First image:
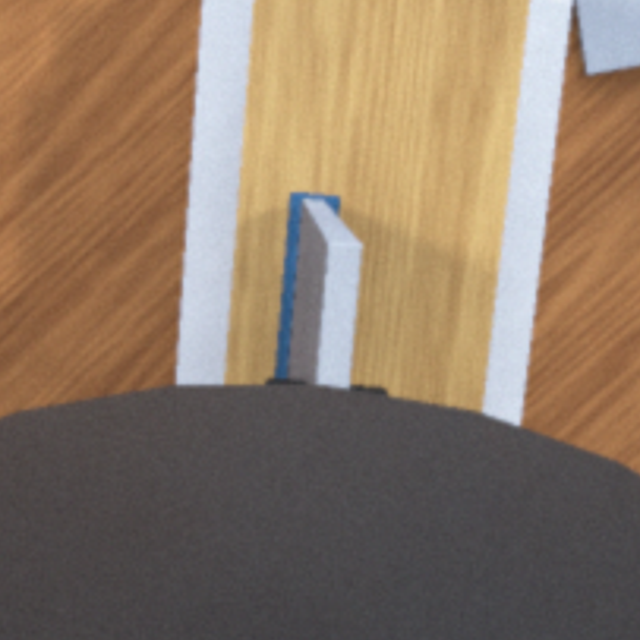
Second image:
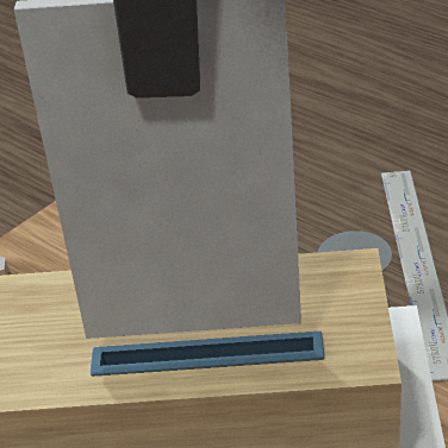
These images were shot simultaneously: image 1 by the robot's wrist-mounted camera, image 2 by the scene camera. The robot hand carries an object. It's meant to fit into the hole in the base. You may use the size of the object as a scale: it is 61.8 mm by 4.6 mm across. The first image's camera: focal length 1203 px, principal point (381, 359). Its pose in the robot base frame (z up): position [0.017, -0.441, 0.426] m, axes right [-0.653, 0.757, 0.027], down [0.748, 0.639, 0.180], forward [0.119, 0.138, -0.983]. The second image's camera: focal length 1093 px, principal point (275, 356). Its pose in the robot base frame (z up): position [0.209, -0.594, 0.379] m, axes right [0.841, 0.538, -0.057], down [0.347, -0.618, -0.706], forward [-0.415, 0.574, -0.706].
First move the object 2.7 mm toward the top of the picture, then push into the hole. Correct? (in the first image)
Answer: Not yet. That move goes the wrong way. Swing the object's tail end 4° to the left, pivoting on its leading end. Move the object 2.7 mm toward the bottom of the picture. Then slide it straight in.
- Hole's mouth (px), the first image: (302, 344)
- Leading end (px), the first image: (301, 340)
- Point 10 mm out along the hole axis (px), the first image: (300, 352)
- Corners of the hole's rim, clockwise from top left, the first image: (301, 205), (326, 208), (302, 477), (278, 475)
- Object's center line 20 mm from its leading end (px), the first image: (304, 357)
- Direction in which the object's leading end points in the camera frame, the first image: [-0.10, -0.19, 0.98]
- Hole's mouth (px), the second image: (207, 351)
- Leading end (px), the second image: (193, 326)
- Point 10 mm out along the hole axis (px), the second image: (203, 326)
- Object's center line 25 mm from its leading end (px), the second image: (184, 255)
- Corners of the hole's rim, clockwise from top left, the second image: (101, 352), (313, 336), (314, 350), (99, 365)
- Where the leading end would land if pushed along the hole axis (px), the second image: (197, 352)
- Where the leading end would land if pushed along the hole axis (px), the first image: (302, 332)
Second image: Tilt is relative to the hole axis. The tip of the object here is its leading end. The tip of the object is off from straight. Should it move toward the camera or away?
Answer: away
